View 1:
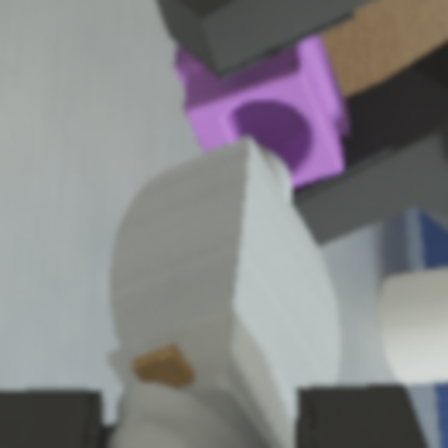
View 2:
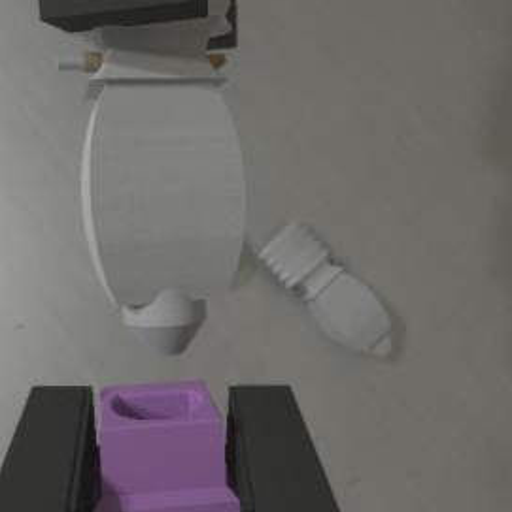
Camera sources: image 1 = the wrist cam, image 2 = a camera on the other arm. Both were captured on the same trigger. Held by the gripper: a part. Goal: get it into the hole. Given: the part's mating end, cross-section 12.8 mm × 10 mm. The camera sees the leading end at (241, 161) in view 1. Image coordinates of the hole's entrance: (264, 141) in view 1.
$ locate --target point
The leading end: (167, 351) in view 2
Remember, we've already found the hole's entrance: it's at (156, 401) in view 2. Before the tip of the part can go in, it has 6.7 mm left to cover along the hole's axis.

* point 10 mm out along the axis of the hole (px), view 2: (153, 335)
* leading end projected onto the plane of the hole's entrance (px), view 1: (241, 134)
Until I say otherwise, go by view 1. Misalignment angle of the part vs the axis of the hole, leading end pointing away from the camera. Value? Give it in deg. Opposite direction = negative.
-1
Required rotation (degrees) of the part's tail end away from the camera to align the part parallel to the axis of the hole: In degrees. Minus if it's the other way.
-1
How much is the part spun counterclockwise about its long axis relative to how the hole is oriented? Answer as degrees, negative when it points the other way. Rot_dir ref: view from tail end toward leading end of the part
7
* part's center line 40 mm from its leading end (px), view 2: (152, 93)
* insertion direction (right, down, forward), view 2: [0.05, 1.00, 0.04]
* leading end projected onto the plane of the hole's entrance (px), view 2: (169, 394)
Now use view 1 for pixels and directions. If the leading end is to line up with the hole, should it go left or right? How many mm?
right, 3.0 mm
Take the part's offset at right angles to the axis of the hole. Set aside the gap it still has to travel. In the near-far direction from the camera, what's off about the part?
It's too near the camera.
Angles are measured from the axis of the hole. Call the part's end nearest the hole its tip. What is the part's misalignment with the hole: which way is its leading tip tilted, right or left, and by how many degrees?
Right, 3 degrees
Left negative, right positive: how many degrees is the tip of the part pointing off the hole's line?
3°
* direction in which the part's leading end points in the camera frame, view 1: [0.08, -0.48, 0.87]
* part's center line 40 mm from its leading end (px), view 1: (218, 398)
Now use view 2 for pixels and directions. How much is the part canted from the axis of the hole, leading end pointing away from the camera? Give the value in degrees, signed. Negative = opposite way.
-3
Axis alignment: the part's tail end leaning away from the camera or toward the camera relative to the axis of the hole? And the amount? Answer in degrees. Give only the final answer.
away, 3°
